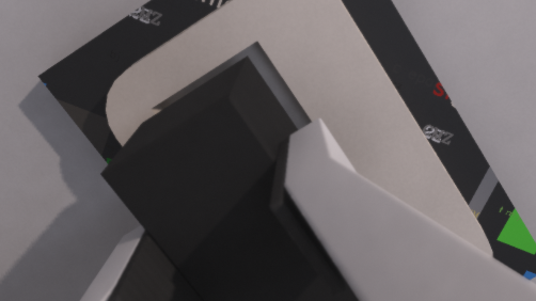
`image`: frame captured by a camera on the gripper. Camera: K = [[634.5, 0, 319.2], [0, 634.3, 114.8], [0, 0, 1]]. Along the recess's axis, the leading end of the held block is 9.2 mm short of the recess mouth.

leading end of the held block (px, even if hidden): (257, 176)
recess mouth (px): (264, 161)
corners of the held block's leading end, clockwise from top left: (147, 122), (247, 59), (361, 226), (267, 279)
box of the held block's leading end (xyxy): [147, 59, 361, 279]
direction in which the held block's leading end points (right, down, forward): [-0.01, -0.31, 0.95]
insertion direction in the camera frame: [-0.01, -0.31, 0.95]
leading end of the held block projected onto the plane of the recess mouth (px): (260, 161)
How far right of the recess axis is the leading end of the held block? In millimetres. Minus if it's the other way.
-1.0
